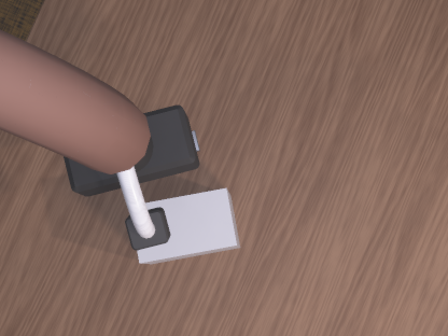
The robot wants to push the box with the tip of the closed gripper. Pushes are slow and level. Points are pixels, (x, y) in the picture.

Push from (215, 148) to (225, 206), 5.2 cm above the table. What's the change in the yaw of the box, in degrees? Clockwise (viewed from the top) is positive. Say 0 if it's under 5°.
16
